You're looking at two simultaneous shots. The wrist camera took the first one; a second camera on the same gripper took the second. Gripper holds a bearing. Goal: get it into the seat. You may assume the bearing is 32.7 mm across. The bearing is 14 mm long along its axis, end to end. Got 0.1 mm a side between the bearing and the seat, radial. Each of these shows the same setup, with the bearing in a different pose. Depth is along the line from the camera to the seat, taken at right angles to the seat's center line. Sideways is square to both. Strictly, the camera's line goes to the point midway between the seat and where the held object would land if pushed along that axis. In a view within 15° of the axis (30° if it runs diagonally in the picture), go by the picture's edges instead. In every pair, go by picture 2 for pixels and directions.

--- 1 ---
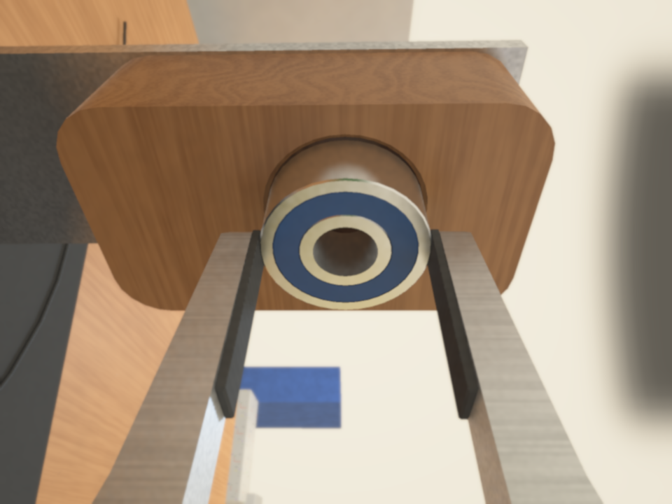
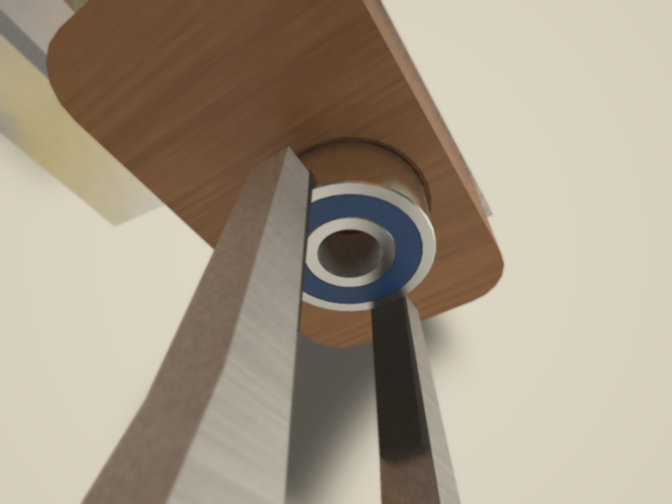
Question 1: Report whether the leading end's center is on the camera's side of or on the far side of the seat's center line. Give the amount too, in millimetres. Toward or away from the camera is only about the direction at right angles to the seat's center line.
0.0 mm

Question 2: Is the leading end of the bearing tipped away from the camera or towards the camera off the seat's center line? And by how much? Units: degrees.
0°

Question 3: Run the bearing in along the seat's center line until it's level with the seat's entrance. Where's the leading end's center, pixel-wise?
(349, 211)

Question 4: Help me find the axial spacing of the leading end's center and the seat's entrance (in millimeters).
0.2 mm

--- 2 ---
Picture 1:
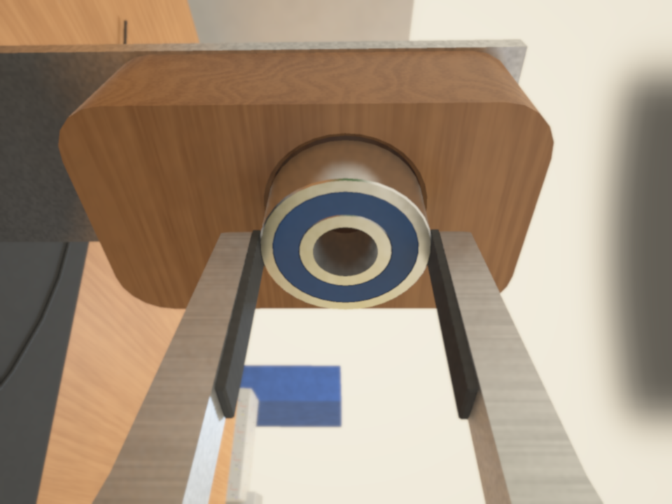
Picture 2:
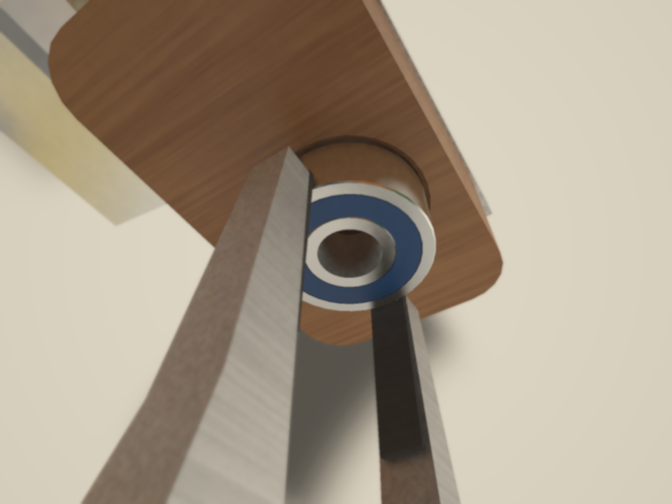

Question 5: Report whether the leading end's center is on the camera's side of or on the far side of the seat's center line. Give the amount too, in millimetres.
0.0 mm

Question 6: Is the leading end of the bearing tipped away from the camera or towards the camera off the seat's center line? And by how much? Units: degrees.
0°

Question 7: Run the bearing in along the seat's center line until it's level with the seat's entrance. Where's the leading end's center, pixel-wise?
(349, 209)

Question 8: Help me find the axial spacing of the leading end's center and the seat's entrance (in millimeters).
0.9 mm

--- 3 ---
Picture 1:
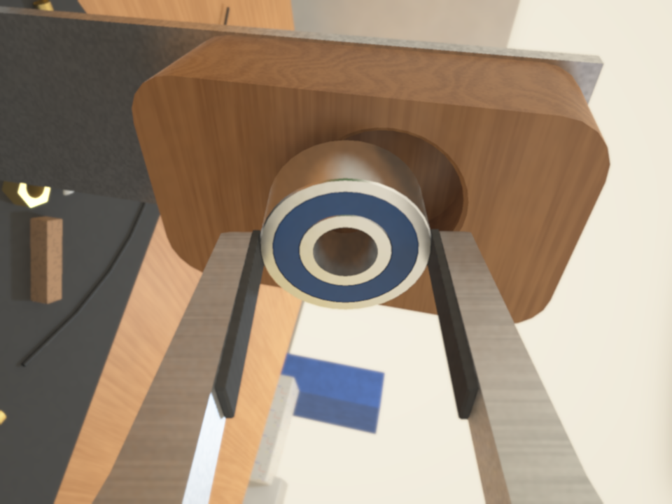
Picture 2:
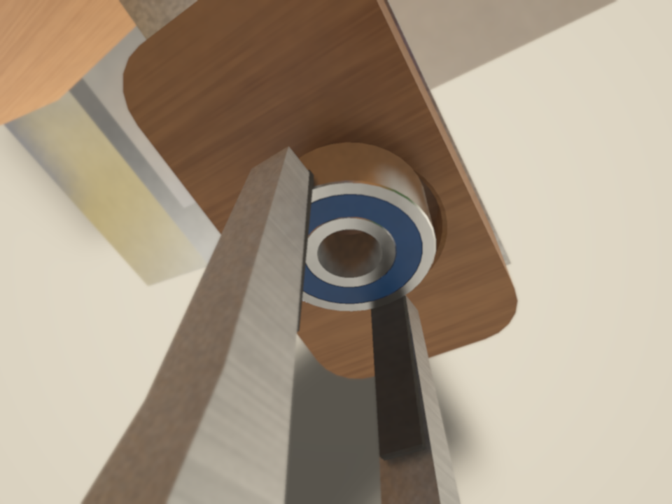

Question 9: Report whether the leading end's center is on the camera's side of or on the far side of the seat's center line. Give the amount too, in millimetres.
camera's side, 6.0 mm

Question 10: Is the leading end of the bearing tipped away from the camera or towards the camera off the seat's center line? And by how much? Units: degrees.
towards, 10°

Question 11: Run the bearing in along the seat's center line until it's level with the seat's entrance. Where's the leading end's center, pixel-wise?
(350, 204)

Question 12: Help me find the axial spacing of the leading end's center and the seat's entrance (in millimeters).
4.2 mm

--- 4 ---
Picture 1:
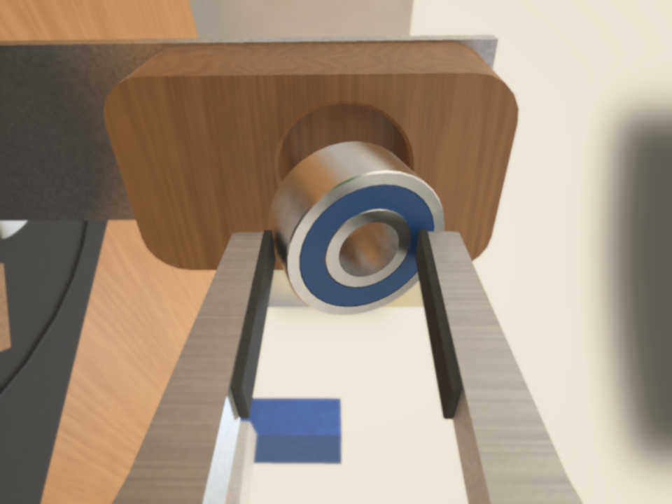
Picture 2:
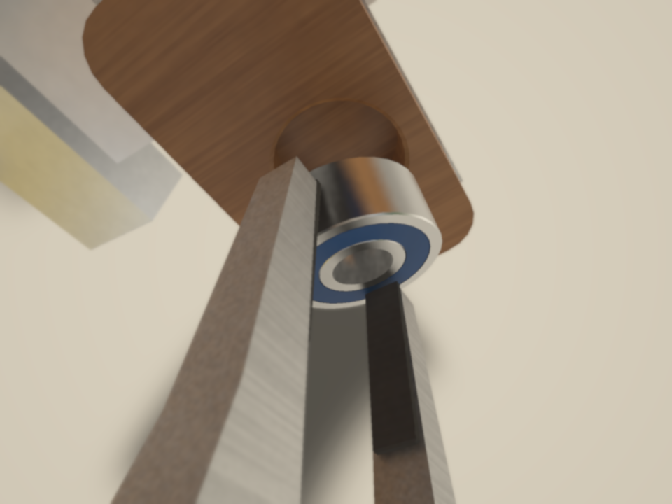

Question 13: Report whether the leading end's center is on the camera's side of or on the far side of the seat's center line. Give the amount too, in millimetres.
0.0 mm

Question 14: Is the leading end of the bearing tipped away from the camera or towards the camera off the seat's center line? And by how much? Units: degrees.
towards, 19°

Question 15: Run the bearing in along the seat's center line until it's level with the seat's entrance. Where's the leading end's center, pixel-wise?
(339, 167)

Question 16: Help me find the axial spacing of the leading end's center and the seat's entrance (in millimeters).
21.0 mm

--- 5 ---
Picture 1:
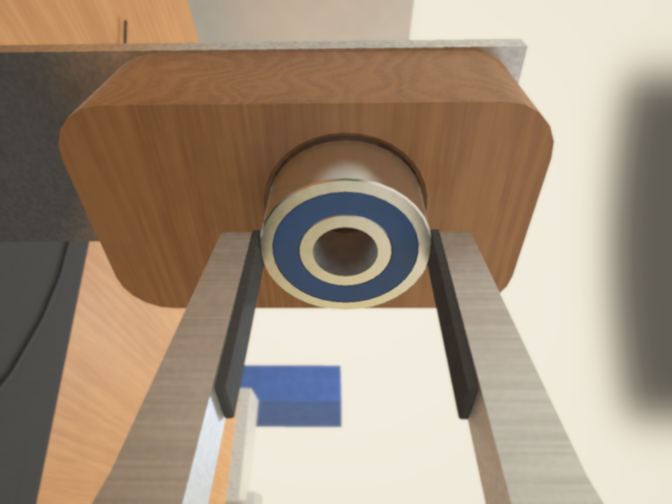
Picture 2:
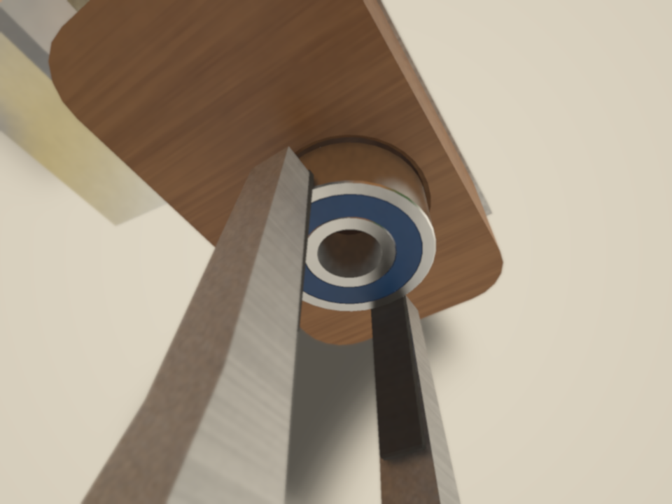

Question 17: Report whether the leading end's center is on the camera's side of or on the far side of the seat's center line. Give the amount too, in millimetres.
0.0 mm

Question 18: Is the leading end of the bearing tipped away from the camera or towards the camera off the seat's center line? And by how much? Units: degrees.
0°

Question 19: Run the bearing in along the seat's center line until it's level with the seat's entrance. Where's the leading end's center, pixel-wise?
(349, 209)

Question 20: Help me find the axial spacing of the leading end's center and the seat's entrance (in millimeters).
1.0 mm

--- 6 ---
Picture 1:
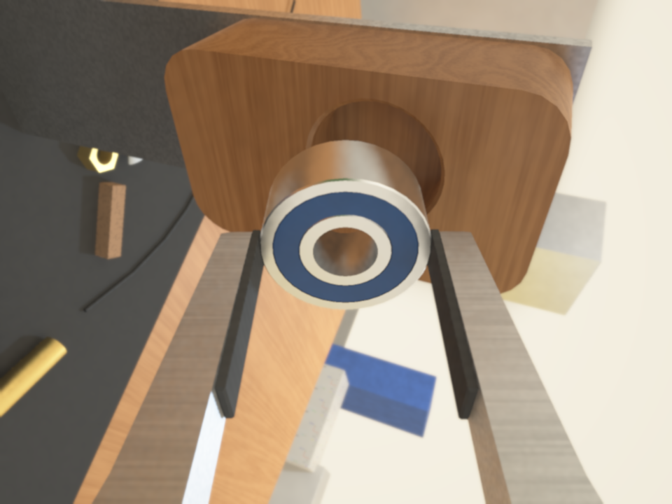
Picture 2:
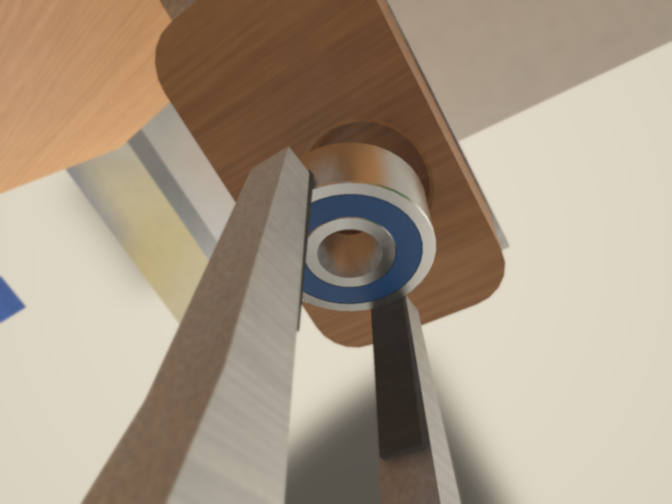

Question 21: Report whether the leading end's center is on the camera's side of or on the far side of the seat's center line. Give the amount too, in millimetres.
0.0 mm

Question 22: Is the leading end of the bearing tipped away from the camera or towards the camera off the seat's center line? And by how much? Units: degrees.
towards, 11°

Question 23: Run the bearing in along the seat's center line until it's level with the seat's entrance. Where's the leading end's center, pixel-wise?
(362, 190)

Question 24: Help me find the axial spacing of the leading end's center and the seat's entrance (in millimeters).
17.7 mm
